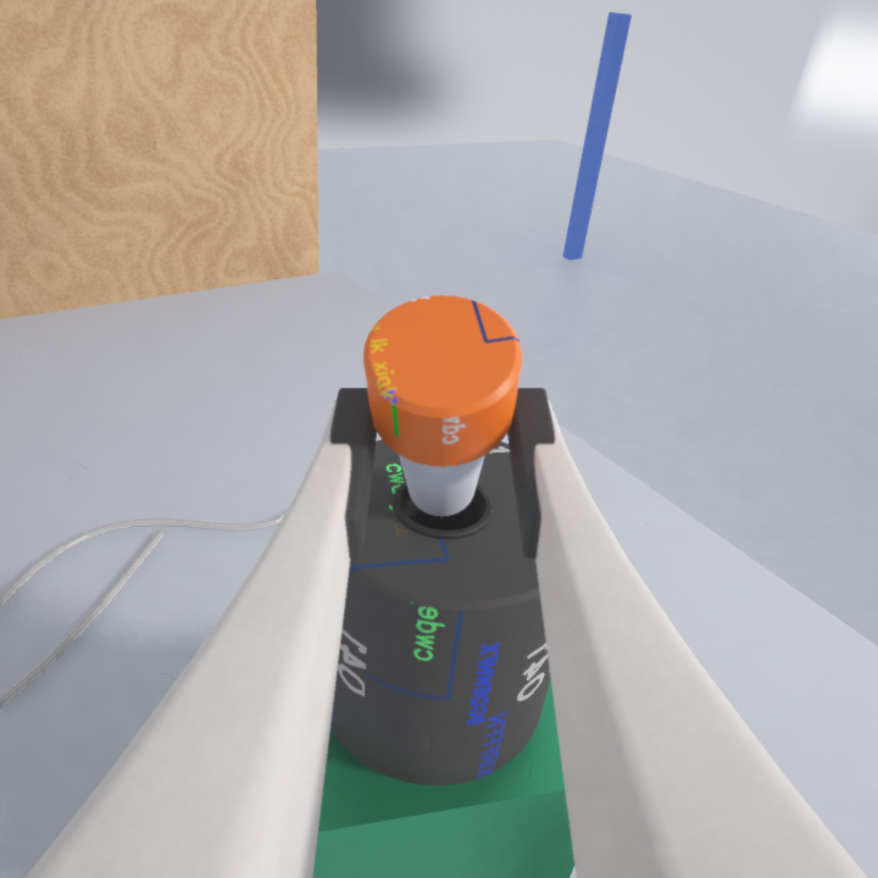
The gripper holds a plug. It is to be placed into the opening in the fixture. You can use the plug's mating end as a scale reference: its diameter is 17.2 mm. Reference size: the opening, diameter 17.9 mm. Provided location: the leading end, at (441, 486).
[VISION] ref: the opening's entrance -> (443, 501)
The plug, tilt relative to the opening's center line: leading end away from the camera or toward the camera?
away
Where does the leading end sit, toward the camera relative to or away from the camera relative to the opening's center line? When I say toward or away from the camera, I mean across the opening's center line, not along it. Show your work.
Leading end at (441, 486), opening at (443, 501)
Gap along the axis ≈ 2.9 mm
Pushed straight in, it lands at (440, 497)
Its miss has a component of 3.6 px away from the camera
Scale that way ≈ 3.03 px/mm
Offset = 3.6 / 3.03 = 1.2 mm
Answer: away
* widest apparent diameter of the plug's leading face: 66 px
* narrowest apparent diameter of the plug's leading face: 58 px
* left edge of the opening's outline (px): (399, 496)
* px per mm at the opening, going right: 4.9
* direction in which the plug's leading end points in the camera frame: [0.00, 0.54, 0.84]
